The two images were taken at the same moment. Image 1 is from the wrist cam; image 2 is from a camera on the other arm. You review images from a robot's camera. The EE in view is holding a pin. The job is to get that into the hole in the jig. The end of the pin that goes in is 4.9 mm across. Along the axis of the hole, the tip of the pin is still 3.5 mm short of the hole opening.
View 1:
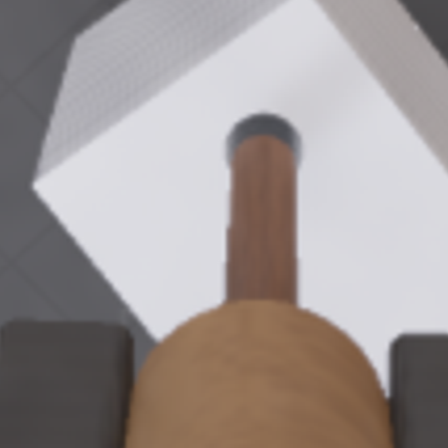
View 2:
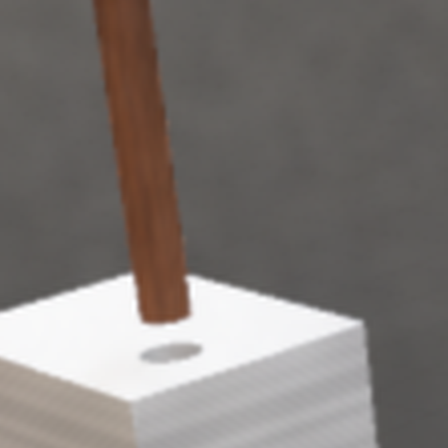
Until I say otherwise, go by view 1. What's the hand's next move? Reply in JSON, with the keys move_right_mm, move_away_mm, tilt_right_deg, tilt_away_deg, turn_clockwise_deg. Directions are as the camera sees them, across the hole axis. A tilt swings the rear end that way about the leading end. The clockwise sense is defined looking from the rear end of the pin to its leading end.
{"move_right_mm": 0.0, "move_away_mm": 0.1, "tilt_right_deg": 0, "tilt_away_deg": 0, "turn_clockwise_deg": 0}
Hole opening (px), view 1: [263, 151]
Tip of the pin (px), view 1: [263, 167]
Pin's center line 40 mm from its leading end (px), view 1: [259, 426]
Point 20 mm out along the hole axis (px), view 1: [261, 258]
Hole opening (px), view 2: [171, 352]
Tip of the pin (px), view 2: [166, 317]
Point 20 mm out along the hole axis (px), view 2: [141, 140]
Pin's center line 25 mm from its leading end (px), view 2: [127, 45]
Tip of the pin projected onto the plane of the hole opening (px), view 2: [171, 352]
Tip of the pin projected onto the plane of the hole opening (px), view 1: [263, 150]
